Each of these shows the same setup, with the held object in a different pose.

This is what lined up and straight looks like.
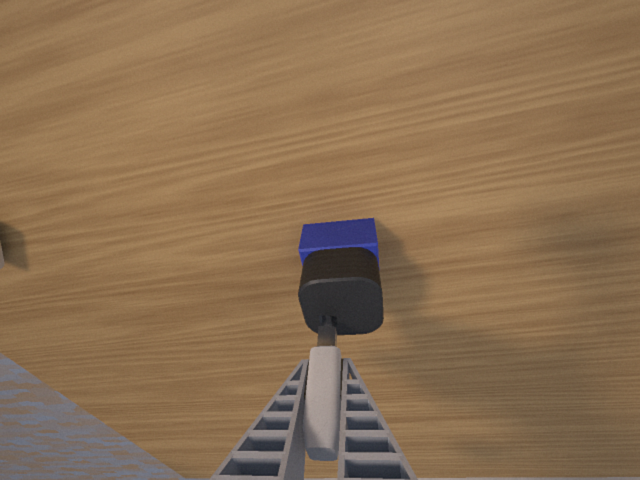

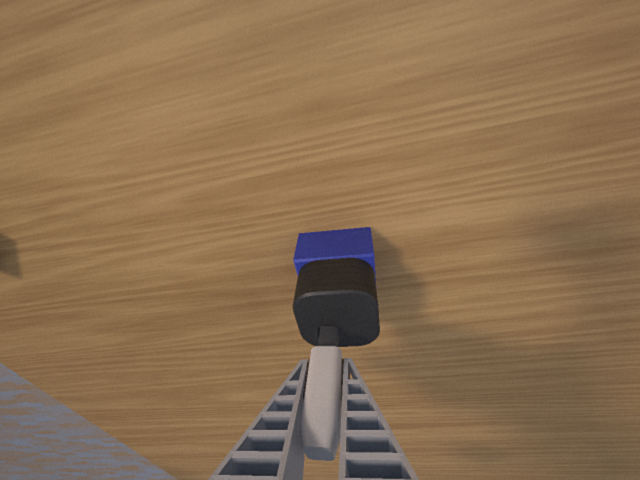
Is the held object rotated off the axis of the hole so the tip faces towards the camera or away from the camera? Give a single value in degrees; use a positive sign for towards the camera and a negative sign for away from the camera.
-0.2

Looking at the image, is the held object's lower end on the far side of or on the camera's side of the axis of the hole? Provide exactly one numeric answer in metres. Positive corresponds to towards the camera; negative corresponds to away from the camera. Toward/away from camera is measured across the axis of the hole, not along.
0.003

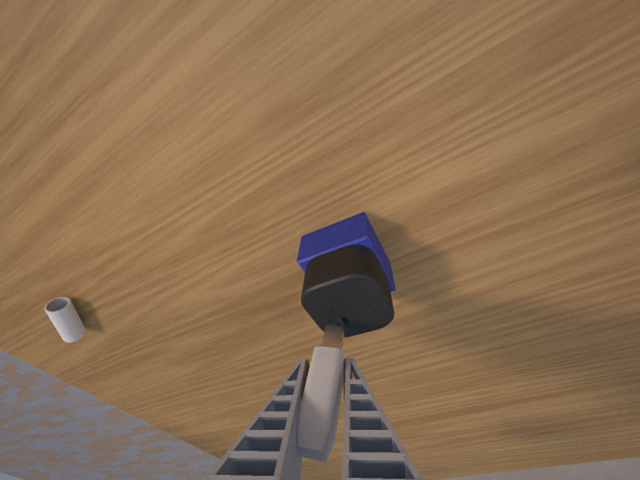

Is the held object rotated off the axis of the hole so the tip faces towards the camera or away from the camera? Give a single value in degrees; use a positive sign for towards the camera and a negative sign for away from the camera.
3.3

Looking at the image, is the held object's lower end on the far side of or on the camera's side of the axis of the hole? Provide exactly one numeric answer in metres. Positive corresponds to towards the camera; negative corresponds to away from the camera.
0.003

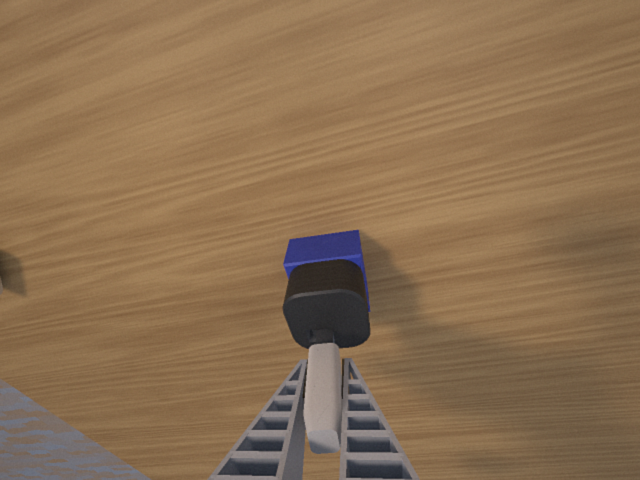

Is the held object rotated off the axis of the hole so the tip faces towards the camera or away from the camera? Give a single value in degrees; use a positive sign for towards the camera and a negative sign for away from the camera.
-10.5

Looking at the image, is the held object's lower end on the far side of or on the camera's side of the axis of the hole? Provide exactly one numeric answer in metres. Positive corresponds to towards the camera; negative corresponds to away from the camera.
0.001

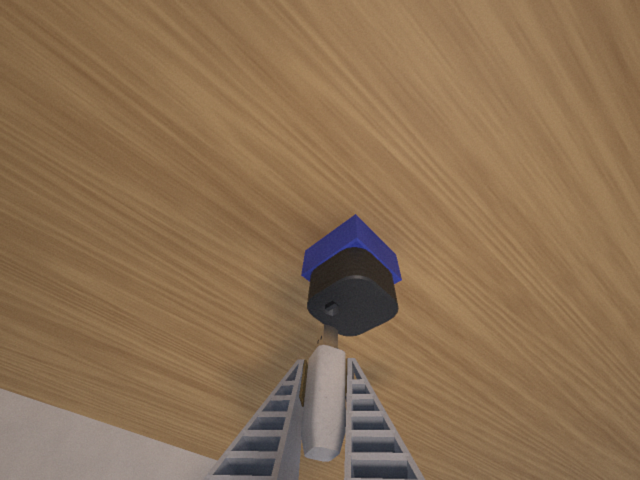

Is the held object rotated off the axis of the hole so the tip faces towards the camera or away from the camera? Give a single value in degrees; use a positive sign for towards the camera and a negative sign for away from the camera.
-0.1

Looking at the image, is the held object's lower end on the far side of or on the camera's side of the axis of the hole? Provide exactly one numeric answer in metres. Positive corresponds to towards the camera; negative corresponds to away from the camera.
-0.001

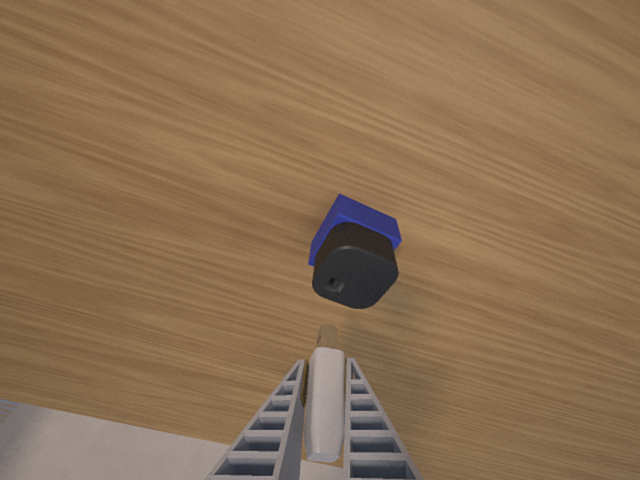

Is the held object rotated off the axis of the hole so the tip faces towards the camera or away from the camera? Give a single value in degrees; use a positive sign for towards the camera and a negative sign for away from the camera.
5.7

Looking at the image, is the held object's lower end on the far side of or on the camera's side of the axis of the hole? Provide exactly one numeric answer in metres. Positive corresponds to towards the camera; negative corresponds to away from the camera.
-0.004

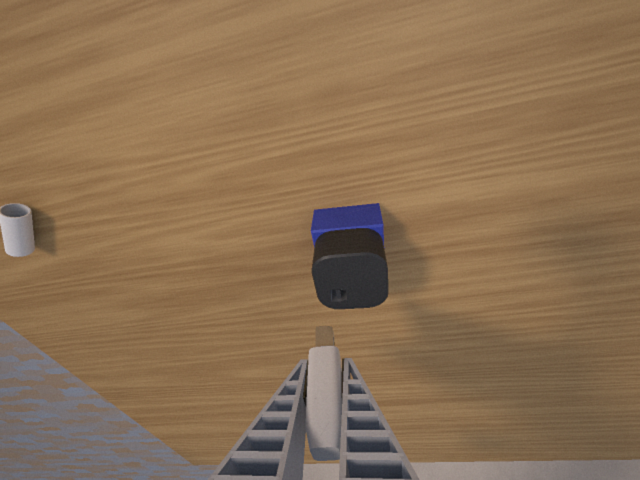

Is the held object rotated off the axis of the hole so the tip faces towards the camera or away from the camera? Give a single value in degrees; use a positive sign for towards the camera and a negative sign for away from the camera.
-0.6

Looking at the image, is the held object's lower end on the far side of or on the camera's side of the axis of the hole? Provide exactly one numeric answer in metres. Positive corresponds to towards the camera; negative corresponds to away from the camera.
0.001

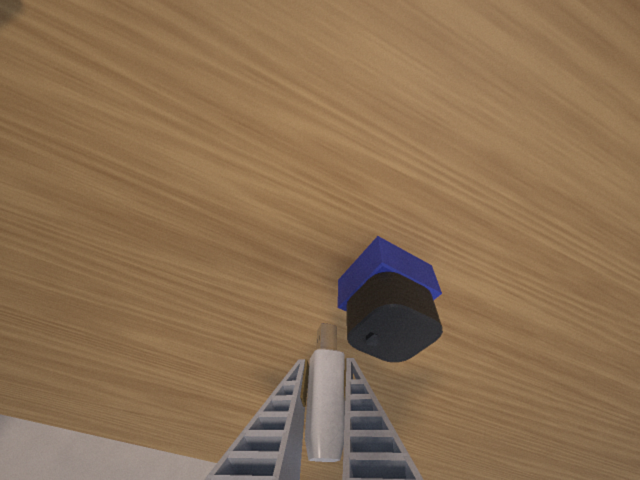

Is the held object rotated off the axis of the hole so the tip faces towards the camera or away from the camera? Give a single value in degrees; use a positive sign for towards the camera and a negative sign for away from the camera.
11.7

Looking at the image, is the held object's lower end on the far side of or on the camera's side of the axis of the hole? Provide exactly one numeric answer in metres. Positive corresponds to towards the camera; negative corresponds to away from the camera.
0.012
